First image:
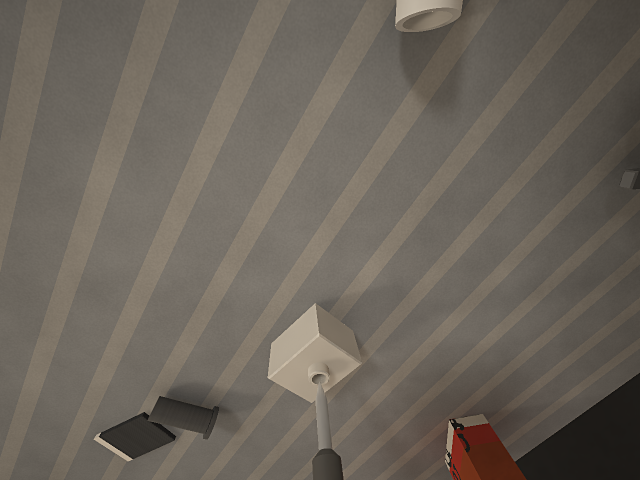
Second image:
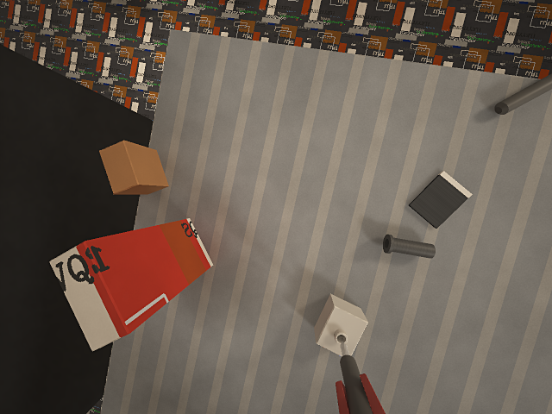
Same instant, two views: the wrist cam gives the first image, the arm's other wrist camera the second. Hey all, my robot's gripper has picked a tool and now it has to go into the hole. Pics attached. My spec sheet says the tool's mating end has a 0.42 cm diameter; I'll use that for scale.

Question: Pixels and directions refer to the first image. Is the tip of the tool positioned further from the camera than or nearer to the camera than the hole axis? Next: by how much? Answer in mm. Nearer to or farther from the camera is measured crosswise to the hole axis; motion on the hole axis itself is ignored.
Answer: Nearer, 0.6 mm
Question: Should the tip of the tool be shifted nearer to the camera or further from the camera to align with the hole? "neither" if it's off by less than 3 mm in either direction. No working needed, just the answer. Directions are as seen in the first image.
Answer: neither
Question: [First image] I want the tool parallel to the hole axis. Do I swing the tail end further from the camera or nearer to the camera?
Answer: Nearer
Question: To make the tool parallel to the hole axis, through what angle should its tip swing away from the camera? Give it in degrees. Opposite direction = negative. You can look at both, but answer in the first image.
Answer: 9
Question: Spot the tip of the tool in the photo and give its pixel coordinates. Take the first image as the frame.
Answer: (319, 382)
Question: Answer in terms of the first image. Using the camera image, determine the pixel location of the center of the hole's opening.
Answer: (319, 379)
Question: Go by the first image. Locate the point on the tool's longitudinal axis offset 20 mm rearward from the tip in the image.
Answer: (325, 448)
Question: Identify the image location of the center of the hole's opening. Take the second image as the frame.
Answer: (341, 338)
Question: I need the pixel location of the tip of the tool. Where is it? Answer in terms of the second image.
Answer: (342, 341)
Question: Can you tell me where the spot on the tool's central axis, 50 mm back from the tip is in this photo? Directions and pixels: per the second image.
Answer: (359, 403)
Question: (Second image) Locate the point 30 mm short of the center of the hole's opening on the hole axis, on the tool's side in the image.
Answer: (352, 377)
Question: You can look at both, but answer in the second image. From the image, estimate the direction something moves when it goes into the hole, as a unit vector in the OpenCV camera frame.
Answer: [0.13, -0.03, 0.99]
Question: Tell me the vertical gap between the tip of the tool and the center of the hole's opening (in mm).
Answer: 1.7 mm
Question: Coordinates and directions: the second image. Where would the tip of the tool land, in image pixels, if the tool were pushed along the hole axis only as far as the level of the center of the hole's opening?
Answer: (341, 339)
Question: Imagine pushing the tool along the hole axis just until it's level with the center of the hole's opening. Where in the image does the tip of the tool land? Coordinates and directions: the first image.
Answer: (319, 378)
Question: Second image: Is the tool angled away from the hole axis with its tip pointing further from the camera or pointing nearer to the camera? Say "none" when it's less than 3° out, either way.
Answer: Further
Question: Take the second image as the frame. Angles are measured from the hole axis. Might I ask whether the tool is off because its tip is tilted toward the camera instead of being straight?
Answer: No
